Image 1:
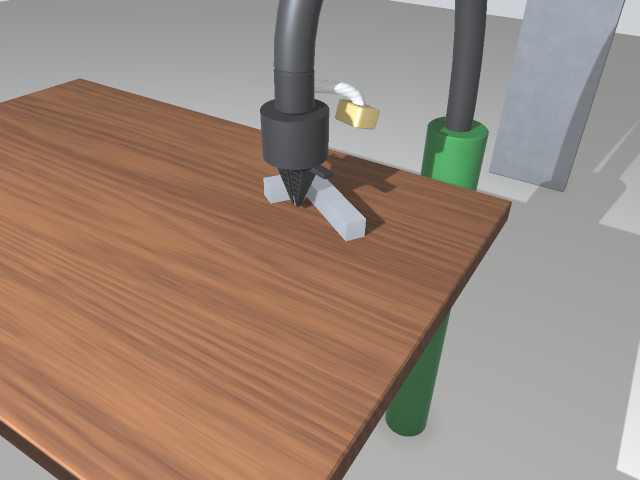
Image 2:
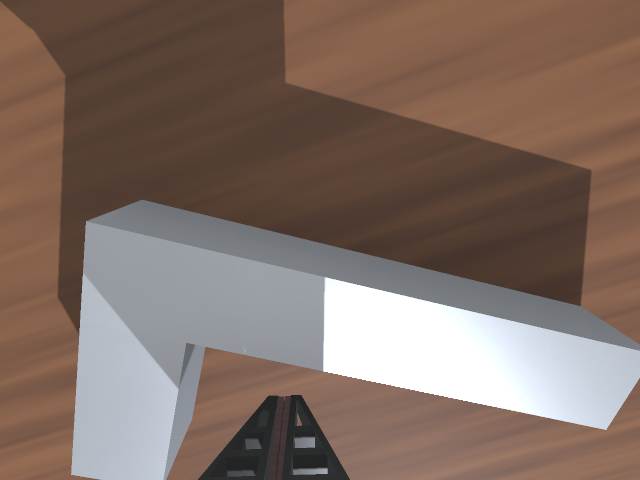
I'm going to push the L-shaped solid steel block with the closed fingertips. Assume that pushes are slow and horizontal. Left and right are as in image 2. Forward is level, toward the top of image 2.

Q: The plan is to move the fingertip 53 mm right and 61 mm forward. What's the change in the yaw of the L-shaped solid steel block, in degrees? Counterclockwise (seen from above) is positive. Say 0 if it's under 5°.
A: 29

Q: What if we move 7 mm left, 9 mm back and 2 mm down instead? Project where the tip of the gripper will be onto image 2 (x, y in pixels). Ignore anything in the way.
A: (263, 421)
